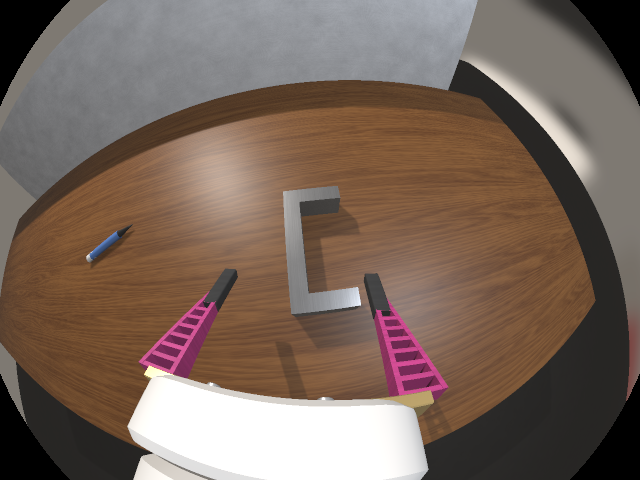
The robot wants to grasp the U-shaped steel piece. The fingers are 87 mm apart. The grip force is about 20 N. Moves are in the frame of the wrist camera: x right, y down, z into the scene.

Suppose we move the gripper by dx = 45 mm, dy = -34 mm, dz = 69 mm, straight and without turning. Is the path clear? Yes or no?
No

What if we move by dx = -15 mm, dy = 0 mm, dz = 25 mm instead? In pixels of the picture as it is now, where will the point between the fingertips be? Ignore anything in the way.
[282, 270]
